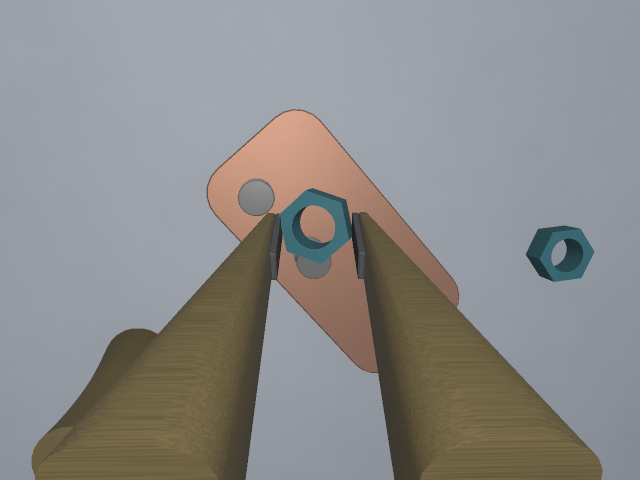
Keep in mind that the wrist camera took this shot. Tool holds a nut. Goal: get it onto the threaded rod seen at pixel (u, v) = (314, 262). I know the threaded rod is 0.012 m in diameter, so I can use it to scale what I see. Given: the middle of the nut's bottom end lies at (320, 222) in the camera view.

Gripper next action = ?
Swing the nut's tail end 18° to the right, pivoting on its leading end. Shift the nut 1.3 mm to the left and 13.7 mm toward the bottom of the picture. Then guide it straight on.
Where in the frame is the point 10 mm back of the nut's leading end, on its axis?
(313, 227)
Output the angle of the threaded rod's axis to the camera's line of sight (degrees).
13°
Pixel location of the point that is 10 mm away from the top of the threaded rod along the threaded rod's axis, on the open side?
(317, 268)
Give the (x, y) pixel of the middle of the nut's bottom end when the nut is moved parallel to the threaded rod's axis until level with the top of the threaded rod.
(318, 220)
